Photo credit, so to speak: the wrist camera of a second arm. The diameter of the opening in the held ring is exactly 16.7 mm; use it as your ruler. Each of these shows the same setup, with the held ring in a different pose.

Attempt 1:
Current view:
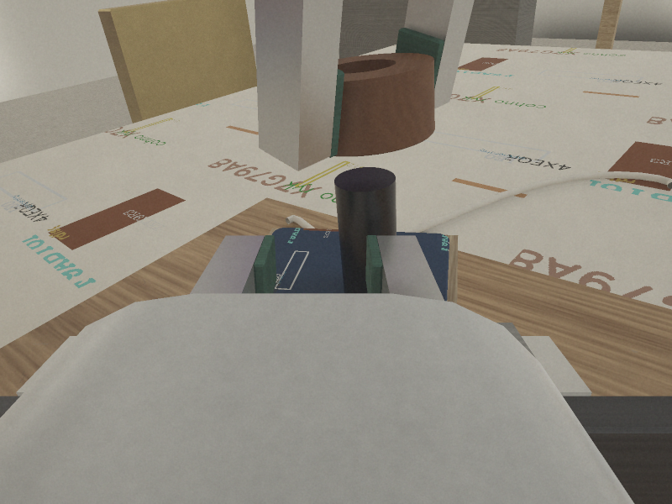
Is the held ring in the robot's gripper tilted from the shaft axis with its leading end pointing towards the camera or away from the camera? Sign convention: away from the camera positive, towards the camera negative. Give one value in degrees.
-2
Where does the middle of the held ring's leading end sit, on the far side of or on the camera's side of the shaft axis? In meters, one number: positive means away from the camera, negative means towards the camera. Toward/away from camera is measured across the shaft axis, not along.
+0.0018
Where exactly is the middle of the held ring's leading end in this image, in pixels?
(366, 134)
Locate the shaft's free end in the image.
(364, 178)
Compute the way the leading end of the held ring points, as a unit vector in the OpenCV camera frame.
[0.12, 0.86, 0.50]
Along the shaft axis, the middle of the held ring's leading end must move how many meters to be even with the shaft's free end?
0.0114 m

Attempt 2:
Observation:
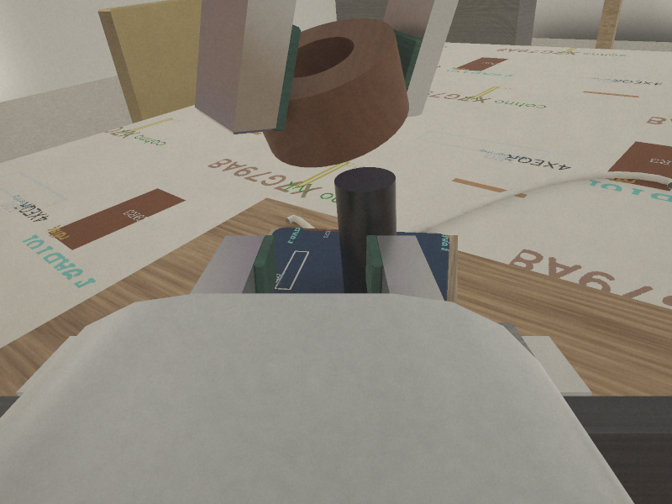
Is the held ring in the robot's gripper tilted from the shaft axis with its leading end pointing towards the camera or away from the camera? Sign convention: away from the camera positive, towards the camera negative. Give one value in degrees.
+14
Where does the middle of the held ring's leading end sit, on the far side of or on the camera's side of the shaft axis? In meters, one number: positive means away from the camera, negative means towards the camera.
-0.0053
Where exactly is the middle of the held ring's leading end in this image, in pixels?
(337, 122)
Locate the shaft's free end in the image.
(364, 178)
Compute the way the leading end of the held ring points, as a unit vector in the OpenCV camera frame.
[0.28, 0.67, 0.69]
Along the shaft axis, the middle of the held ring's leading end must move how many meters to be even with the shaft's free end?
0.0170 m

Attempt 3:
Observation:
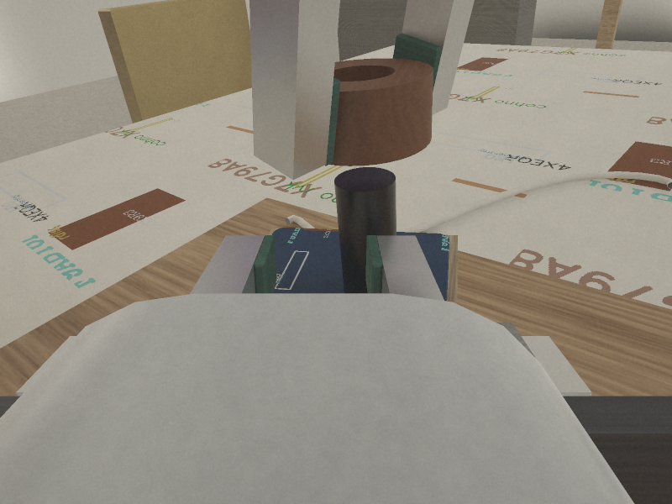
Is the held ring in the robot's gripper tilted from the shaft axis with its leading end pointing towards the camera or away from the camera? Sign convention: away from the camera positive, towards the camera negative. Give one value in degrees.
0
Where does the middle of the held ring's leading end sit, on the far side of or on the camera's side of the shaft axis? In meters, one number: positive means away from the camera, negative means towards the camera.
0.0000
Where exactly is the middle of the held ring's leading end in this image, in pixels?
(362, 140)
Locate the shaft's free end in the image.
(364, 178)
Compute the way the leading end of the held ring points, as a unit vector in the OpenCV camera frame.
[0.08, 0.85, 0.53]
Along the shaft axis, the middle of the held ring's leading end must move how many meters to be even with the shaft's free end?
0.0103 m
